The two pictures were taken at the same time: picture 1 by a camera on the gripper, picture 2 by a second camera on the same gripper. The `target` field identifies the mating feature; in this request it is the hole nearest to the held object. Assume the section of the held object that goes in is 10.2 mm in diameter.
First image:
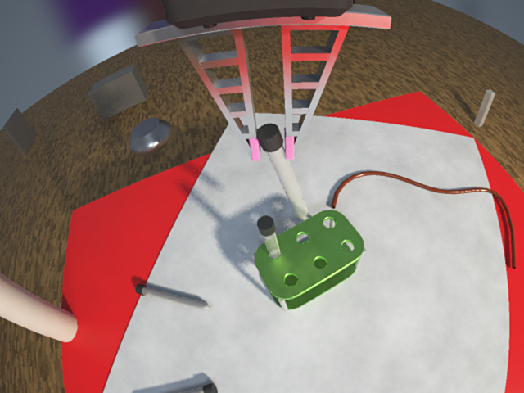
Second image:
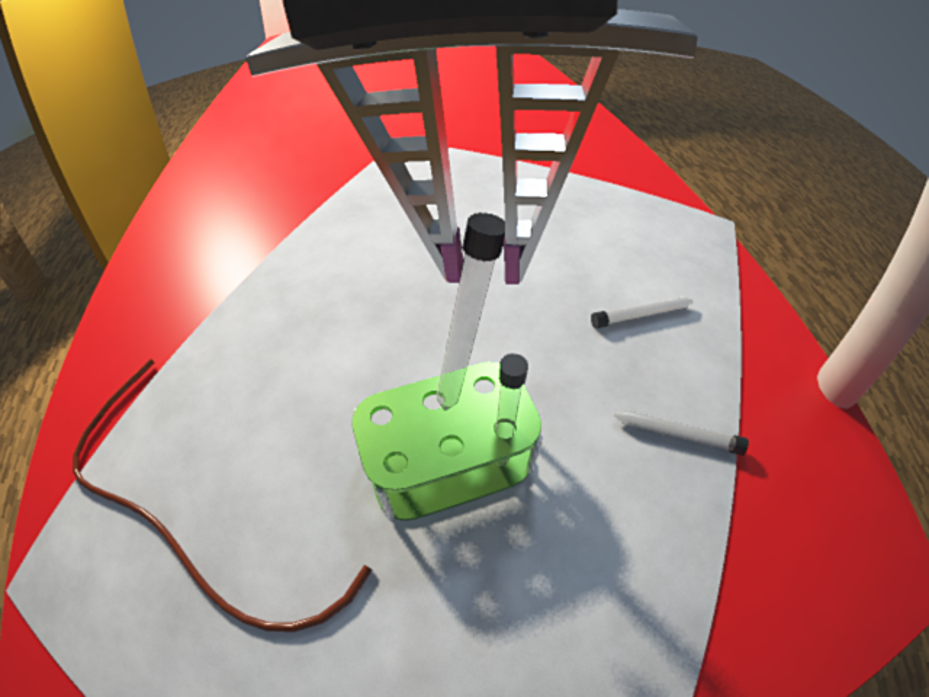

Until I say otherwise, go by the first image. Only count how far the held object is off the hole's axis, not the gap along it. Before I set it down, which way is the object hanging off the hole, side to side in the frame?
Right
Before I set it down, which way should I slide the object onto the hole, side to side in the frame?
Left
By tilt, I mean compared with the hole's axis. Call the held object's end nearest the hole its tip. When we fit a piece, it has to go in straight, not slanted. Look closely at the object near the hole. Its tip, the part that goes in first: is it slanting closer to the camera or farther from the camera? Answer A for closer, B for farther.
B
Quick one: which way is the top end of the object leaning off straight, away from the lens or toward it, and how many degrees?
Toward the lens, 3°
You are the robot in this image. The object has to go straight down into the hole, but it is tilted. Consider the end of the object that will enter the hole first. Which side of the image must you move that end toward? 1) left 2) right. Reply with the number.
1
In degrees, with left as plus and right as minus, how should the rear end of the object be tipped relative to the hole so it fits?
-9°
